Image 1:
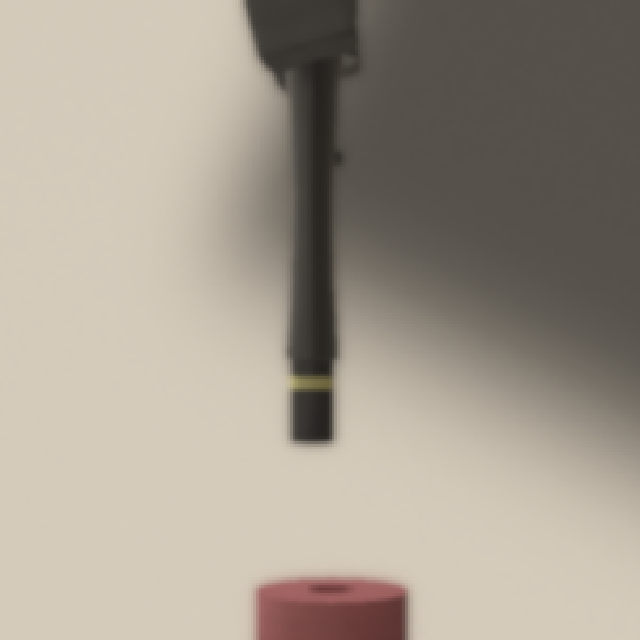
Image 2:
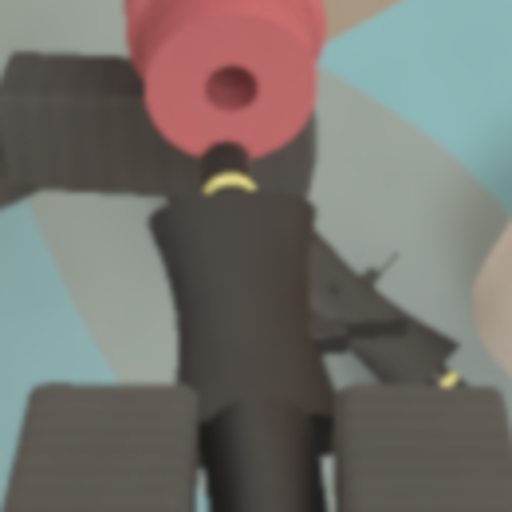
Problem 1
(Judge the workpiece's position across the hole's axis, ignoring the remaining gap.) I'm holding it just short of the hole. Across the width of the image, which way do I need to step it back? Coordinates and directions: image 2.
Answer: To the right.
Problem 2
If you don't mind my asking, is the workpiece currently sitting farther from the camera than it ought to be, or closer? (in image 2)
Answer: closer
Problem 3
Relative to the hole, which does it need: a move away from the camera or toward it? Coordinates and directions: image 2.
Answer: away
